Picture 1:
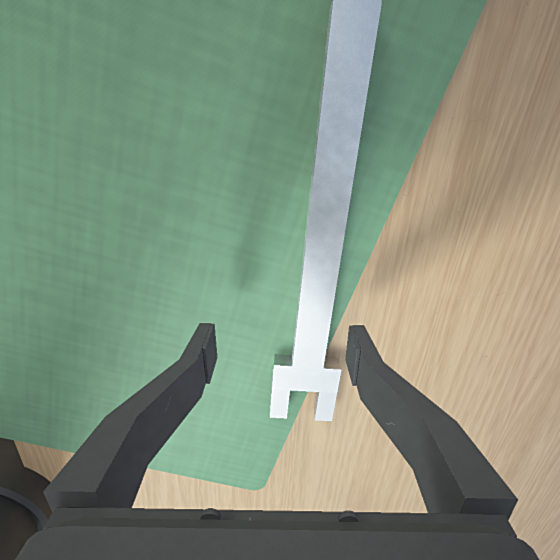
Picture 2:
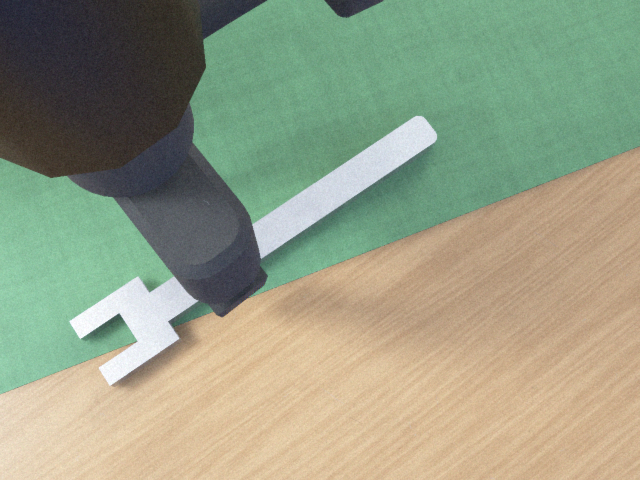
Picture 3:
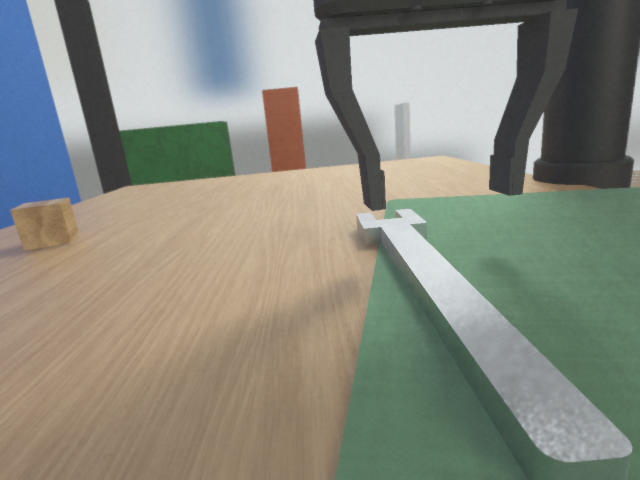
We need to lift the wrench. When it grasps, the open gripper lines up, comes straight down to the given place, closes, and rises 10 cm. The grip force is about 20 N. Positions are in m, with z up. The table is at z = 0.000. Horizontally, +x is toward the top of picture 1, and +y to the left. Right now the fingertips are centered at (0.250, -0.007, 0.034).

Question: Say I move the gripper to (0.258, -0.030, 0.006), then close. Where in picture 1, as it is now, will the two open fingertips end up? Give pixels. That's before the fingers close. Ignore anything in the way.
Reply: (262, 301) and (378, 303)

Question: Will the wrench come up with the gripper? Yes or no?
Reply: Yes
